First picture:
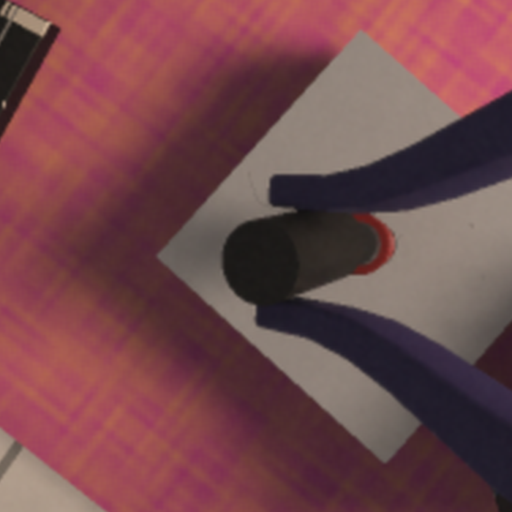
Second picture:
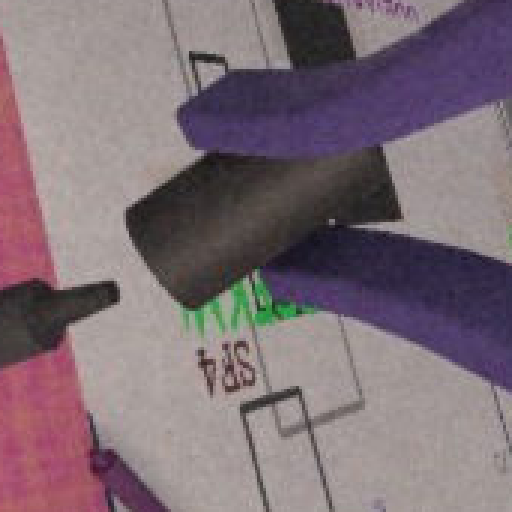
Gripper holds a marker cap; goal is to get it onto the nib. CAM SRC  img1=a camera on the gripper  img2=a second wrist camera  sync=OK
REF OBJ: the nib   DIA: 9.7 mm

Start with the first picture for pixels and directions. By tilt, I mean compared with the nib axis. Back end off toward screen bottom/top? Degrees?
Toward screen bottom, 7°
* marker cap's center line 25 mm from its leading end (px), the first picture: (268, 260)
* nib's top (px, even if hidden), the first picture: (353, 243)
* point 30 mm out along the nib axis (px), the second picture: (341, 218)
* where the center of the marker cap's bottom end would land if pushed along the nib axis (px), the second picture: (124, 272)
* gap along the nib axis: 4.9 mm
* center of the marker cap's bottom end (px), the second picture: (159, 260)
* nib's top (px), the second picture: (113, 292)
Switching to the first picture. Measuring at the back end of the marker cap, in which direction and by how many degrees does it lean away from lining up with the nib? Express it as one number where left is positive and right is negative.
+21°
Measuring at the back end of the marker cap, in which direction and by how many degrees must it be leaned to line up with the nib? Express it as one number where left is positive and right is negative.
-21°
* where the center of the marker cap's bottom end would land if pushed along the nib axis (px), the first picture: (331, 242)
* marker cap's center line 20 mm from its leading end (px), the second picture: (299, 165)
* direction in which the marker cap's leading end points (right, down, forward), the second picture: [-0.82, 0.56, 0.03]
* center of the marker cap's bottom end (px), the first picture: (329, 242)
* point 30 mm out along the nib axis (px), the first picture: (344, 243)
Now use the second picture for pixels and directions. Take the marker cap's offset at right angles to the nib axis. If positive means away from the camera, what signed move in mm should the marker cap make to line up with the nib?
-3.8 mm
